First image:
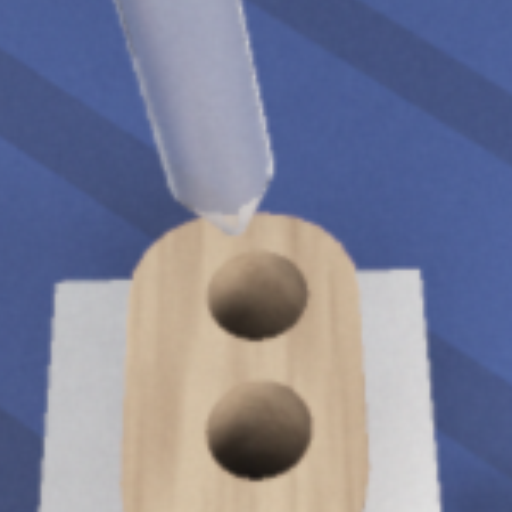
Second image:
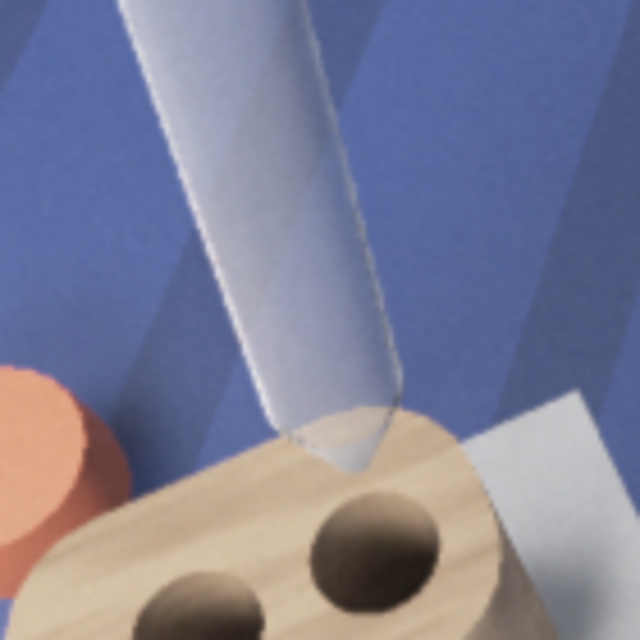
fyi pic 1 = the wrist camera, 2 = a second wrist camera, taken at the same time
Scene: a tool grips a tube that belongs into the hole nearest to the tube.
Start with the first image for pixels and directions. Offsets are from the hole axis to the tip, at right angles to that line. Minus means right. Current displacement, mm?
2.9 mm
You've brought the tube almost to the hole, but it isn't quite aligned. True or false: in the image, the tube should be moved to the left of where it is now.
False
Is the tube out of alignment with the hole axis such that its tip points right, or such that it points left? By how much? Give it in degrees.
8 deg right
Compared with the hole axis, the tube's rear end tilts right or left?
left
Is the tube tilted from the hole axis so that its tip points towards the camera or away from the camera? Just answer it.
towards
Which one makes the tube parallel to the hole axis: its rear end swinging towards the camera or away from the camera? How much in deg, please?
7 deg towards
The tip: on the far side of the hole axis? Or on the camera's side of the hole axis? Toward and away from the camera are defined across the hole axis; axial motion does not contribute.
far side
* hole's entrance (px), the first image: [257, 295]
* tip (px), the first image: [234, 225]
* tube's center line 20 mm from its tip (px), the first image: [207, 117]
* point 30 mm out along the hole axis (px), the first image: [260, 172]
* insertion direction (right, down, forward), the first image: [-0.19, 0.57, 0.80]
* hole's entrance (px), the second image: [374, 552]
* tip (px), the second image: [355, 460]
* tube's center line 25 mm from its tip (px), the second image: [301, 285]
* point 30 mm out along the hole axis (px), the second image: [284, 421]
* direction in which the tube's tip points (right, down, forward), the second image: [-0.02, 0.63, 0.77]
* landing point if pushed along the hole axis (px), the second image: [390, 515]
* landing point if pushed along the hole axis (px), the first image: [234, 277]
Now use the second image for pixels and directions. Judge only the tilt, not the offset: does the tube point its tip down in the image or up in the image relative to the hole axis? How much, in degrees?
11 deg down
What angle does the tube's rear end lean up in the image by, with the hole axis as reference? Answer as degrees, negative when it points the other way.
11
